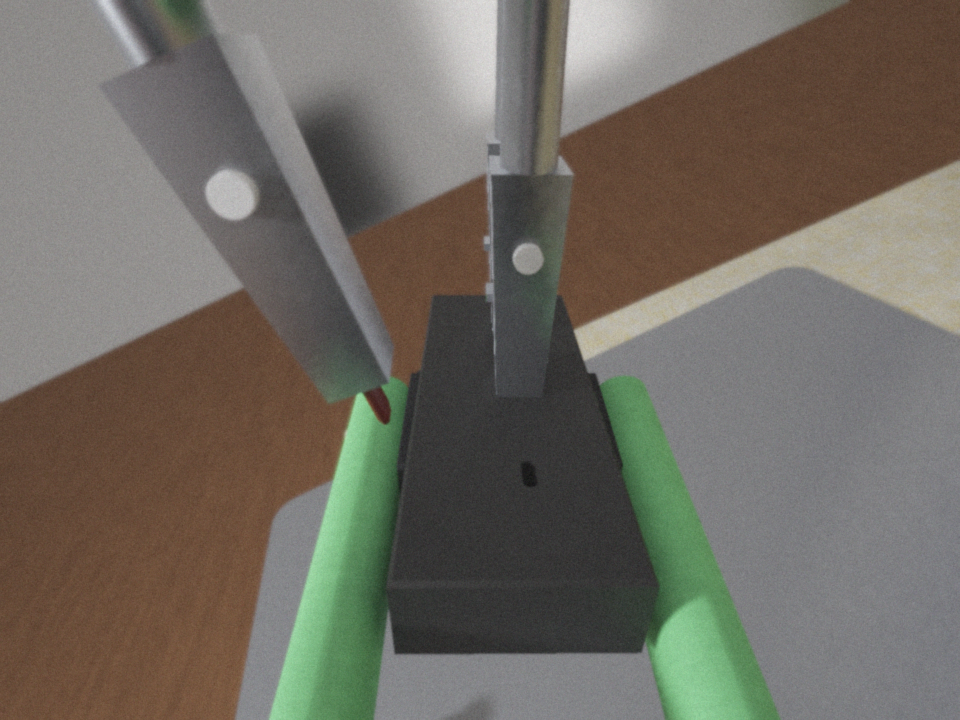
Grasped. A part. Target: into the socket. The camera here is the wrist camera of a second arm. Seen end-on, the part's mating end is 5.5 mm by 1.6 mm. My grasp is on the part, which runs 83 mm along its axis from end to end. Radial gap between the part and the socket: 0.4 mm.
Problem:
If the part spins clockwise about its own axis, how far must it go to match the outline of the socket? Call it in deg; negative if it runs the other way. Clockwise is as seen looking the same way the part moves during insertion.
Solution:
3.5
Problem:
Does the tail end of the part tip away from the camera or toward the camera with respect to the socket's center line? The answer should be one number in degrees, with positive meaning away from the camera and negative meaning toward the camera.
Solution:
-0.1
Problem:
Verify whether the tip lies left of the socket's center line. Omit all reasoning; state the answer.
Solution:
yes
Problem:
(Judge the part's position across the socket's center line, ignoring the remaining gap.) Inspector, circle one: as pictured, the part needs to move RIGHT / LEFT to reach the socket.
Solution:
Right
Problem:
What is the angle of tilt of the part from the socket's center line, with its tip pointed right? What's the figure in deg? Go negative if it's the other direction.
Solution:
20.0
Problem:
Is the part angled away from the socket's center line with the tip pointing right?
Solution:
yes
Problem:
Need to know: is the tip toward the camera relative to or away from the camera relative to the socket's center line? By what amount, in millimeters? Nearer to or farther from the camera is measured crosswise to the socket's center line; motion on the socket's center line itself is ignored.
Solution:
away, 1.6 mm
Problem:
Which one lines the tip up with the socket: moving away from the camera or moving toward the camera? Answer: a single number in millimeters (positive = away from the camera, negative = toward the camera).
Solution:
-1.6
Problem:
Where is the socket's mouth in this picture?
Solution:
(528, 473)
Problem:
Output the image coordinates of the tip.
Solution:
(387, 416)
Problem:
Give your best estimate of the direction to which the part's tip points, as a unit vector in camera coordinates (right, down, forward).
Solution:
[0.34, 0.80, 0.50]
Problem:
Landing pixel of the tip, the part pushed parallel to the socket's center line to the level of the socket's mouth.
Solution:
(392, 470)
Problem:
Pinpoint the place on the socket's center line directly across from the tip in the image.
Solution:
(532, 419)
